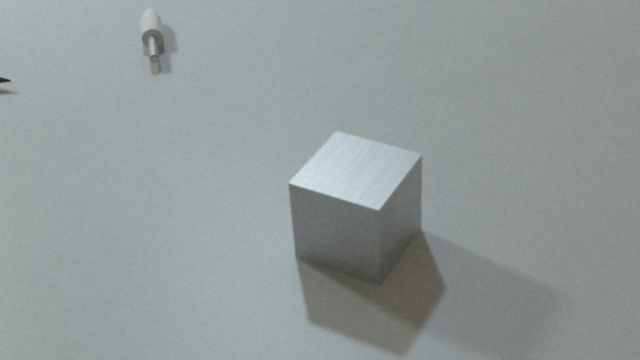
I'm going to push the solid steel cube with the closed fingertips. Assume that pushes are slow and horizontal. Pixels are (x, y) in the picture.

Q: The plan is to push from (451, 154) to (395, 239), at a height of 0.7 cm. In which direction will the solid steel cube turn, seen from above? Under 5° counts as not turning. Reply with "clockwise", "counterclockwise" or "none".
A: clockwise
